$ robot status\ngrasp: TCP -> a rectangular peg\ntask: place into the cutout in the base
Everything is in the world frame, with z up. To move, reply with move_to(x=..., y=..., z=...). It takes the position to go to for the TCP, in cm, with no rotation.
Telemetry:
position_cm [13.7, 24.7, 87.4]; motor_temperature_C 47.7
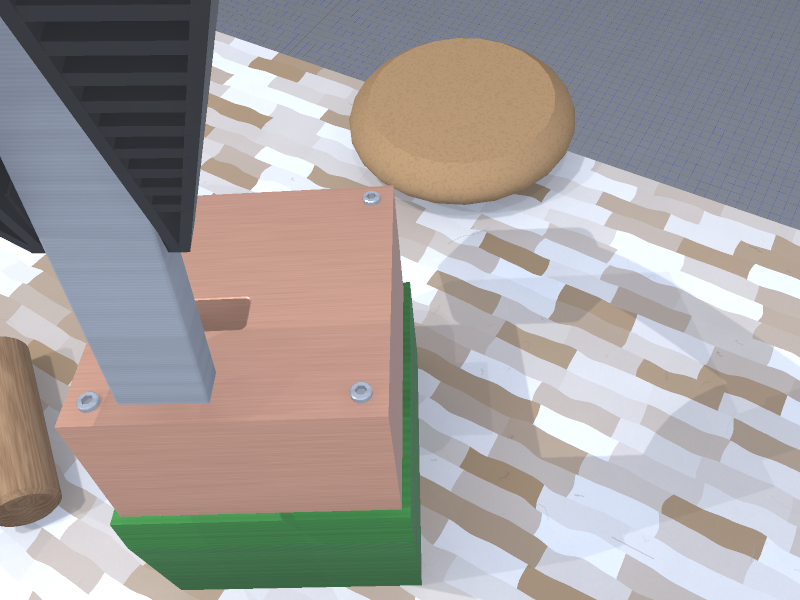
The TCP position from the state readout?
[13.7, 24.7, 87.4]
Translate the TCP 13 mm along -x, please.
move_to(x=12.4, y=24.7, z=87.4)
